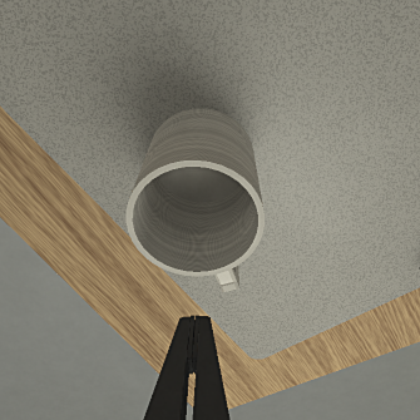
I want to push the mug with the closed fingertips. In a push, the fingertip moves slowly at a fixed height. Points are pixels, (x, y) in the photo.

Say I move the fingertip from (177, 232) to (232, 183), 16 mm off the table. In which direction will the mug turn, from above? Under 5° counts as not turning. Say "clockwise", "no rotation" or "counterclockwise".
counterclockwise
